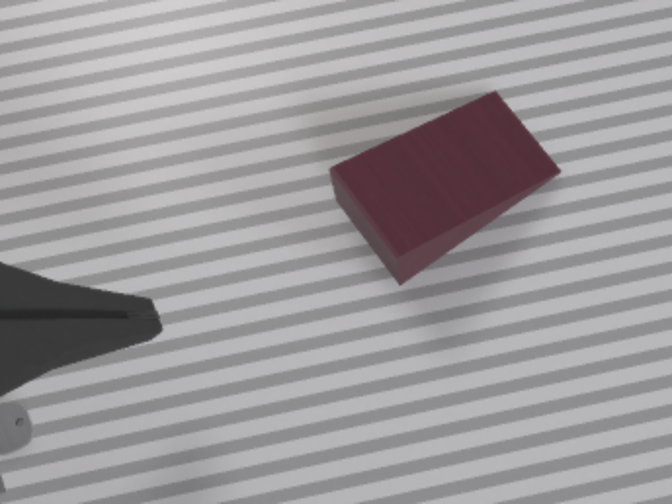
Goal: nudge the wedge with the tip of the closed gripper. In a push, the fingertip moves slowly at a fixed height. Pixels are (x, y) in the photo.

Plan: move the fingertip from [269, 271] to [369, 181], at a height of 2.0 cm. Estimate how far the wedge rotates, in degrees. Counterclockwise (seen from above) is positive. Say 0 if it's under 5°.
-15
